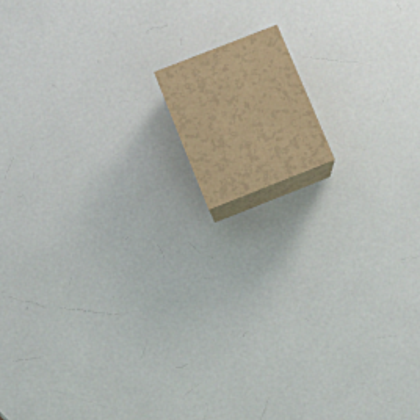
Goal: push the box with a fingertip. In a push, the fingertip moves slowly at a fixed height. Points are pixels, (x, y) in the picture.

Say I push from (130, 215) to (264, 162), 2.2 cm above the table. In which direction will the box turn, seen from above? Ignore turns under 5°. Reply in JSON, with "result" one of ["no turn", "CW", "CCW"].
{"result": "CCW"}
